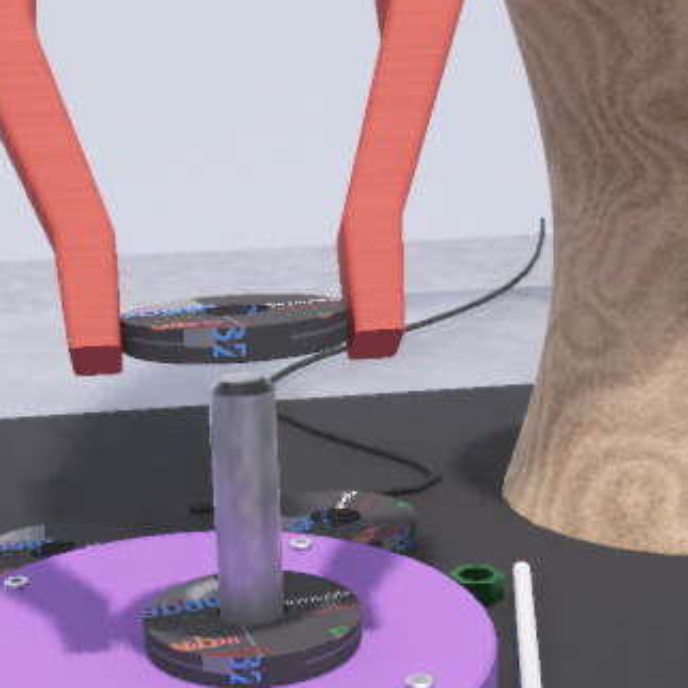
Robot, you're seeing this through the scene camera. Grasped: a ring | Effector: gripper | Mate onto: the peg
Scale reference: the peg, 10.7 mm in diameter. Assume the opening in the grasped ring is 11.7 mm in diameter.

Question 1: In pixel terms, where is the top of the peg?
(241, 377)
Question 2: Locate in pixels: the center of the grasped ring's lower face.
(235, 343)
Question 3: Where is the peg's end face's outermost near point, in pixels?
(241, 383)
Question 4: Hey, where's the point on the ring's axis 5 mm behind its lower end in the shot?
(233, 312)
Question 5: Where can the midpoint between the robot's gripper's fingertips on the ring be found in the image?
(237, 352)
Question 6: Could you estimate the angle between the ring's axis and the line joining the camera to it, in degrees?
80°
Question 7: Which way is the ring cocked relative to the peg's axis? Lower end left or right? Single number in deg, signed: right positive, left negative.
1
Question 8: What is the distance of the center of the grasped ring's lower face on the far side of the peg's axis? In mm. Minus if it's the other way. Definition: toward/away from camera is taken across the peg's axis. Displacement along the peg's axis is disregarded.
2
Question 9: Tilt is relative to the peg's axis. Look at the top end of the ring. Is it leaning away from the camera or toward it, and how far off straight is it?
Away from the camera, 3 degrees
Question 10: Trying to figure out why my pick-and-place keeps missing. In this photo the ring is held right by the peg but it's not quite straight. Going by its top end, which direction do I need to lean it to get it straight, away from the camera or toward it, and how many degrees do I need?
Toward the camera, 3°
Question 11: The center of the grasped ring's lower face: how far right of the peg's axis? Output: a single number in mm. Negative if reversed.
-1
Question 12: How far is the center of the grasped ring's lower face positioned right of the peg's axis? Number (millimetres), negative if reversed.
-1
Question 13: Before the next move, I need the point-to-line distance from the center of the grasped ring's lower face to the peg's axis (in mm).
2 mm
